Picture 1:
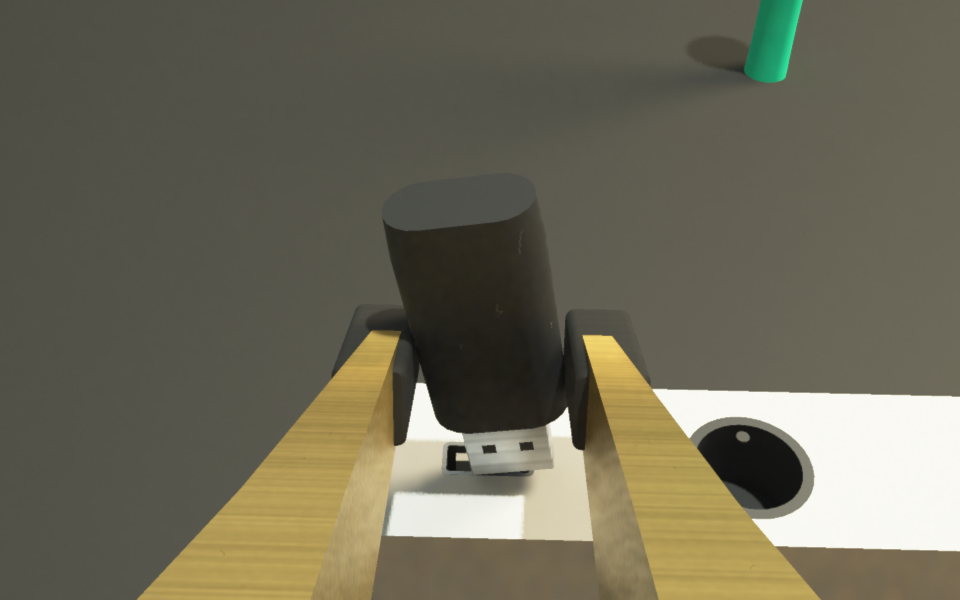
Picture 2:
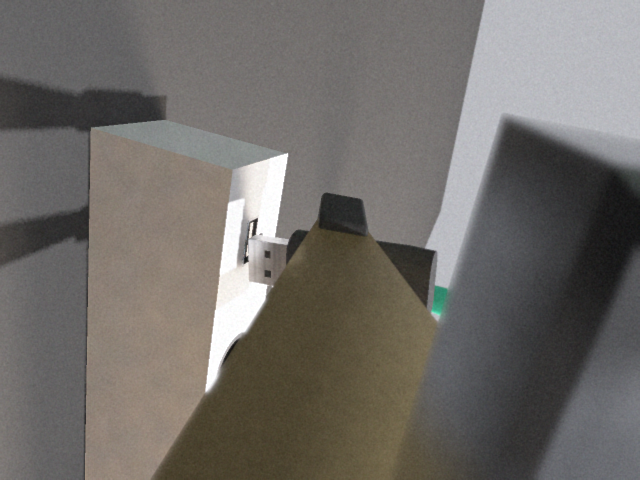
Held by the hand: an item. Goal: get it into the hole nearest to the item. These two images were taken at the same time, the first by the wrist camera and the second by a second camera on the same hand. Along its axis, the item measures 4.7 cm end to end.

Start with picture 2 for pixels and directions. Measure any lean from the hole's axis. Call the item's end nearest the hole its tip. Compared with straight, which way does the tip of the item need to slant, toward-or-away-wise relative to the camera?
Toward the camera
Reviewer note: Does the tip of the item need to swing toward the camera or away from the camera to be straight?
The tip needs to swing 4° toward the camera.
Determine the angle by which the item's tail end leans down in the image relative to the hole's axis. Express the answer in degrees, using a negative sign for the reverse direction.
-9
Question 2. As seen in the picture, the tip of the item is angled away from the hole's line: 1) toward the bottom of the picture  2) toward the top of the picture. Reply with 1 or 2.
1
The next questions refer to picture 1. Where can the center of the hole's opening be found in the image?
(488, 458)
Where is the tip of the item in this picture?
(513, 460)
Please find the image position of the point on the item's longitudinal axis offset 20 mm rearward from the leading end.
(493, 365)
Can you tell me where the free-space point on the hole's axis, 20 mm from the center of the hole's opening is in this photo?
(490, 366)
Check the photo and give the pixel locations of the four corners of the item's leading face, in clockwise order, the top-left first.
(473, 451), (553, 445), (554, 469), (472, 476)
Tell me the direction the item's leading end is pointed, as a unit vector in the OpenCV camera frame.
[0.16, 0.74, 0.66]
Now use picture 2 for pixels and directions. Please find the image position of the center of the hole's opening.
(250, 241)
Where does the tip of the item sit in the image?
(252, 258)
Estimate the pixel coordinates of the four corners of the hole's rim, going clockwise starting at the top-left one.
(249, 221), (258, 217), (252, 259), (243, 265)
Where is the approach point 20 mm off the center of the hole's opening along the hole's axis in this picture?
(319, 264)
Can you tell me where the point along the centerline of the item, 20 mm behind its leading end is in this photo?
(322, 270)
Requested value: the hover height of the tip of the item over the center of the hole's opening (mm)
2.0 mm
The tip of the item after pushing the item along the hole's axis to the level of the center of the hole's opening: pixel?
(245, 255)
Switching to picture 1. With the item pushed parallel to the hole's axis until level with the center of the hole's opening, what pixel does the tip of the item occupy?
(512, 469)
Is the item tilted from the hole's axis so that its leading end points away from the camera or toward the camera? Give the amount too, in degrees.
0°
